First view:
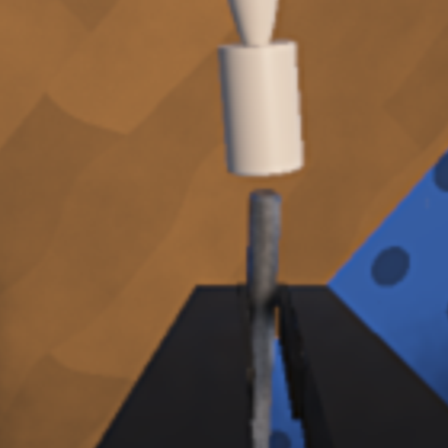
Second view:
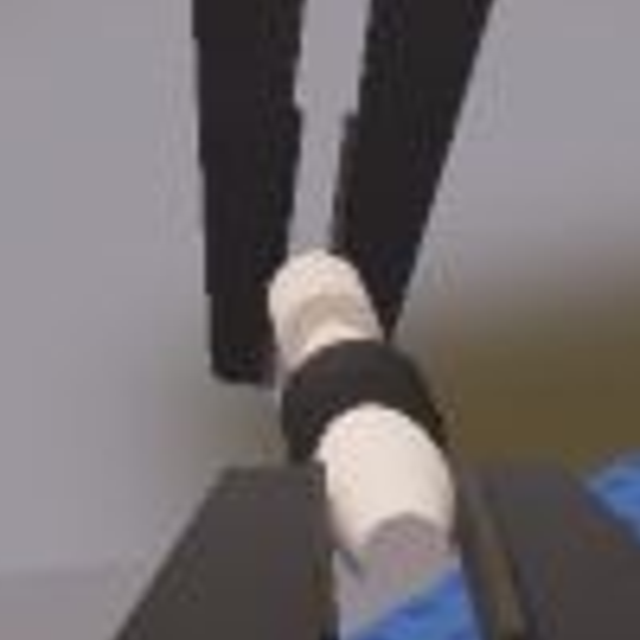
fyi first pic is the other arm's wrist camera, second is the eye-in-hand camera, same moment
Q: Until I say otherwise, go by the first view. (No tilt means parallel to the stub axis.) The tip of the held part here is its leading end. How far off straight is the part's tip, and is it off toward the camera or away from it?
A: 7°, toward the camera
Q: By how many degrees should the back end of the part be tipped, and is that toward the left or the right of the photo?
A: 6°, toward the right.
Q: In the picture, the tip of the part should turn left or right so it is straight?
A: left
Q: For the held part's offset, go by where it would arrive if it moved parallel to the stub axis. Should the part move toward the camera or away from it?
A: away
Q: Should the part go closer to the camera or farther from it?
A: Farther
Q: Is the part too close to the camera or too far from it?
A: Too close
